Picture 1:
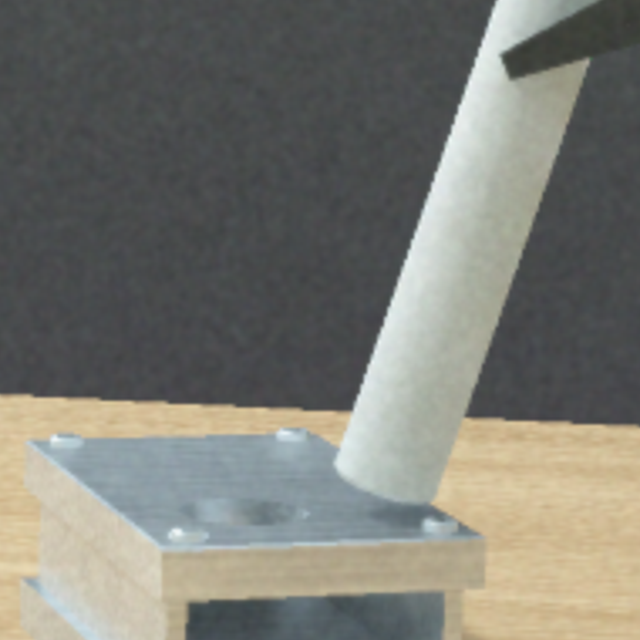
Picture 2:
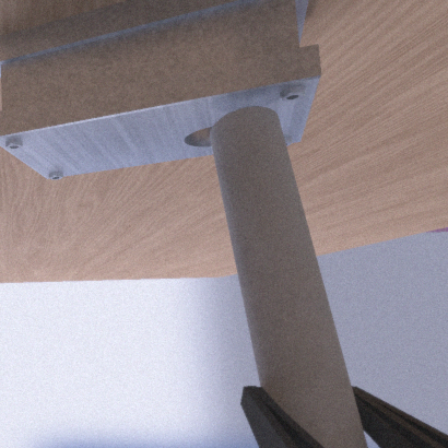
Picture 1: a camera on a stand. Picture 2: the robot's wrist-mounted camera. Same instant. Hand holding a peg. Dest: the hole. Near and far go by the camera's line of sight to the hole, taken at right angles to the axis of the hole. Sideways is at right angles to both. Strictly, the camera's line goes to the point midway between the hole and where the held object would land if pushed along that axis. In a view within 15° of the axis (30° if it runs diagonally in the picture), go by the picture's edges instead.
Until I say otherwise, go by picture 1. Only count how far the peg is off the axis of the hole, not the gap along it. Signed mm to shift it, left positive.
21 mm
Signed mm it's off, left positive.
-21 mm
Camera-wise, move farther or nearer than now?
Nearer
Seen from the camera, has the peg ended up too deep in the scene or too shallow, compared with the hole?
Too deep
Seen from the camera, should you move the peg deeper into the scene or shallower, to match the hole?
Shallower
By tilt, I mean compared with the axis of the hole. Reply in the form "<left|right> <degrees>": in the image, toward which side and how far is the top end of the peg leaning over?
right 17
